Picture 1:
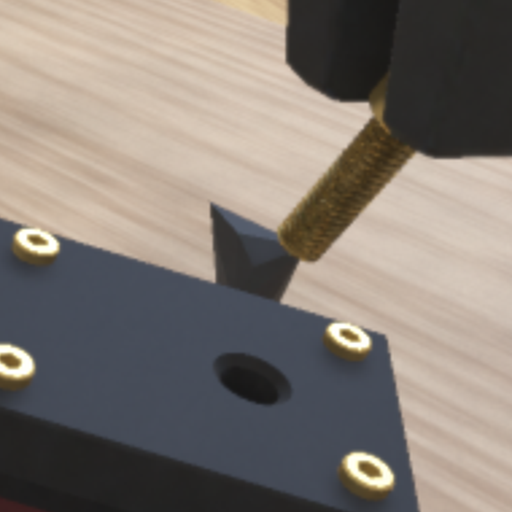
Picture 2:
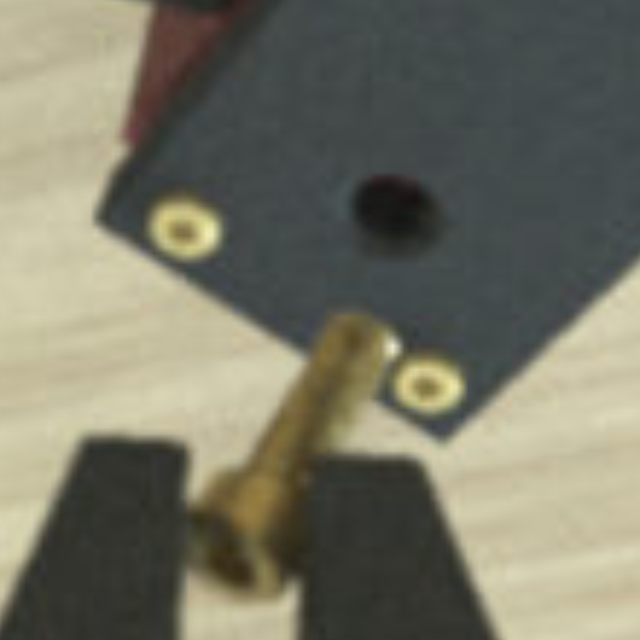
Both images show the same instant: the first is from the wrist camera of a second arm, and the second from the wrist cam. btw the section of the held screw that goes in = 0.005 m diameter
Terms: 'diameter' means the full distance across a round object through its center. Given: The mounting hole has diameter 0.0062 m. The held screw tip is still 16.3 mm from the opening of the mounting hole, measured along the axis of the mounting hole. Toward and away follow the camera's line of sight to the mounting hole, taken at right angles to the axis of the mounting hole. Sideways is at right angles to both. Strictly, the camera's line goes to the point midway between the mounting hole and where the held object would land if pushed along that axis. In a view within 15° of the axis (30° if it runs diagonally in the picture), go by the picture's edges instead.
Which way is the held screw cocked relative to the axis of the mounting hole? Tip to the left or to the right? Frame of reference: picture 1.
Left
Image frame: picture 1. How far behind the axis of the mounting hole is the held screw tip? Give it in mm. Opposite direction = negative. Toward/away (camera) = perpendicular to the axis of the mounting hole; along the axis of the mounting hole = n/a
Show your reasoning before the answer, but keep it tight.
Picture 1: tip at (297, 243), mounting hole at (252, 378)
Picture 2: tip at (362, 339), mounting hole at (388, 215)
Let g be the gap along the axis, d the offset away from picture 1's camera, and s the offset to the right in picture 1
s ≈ -1.3 mm
In picture 1 it looks 13.2 mm out along the axis: 0.85 g + 0.53 d = 13.2
In picture 2 it looks -0.1 mm across the axis (right is positive): 0.76 d - 0.65 s = -0.1
Solving: g = 16.3 mm, d = -1.2 mm
Answer: -1.2
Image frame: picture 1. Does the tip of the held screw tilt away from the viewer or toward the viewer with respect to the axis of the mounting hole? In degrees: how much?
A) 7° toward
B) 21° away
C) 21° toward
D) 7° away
D
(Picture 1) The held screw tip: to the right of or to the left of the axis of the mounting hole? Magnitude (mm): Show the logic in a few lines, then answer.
Tip at (297, 243), mounting hole at (252, 378)
Gap along the axis ≈ 16.3 mm
Pushed straight in, it lands at (237, 379)
Its miss has a component of 13.2 px to the left
Scale that way ≈ 10.26 px/mm
Offset = 13.2 / 10.26 = 1.3 mm
Answer: Left, 1.3 mm
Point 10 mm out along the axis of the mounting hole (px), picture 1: (288, 298)
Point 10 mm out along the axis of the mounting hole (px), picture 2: (371, 300)
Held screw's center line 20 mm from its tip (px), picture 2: (233, 555)
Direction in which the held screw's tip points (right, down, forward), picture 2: [0.43, -0.54, 0.72]
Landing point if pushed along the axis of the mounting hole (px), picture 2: (391, 196)
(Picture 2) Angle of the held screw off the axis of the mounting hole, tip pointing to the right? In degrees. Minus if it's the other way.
+15
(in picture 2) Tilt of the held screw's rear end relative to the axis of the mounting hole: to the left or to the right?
Left
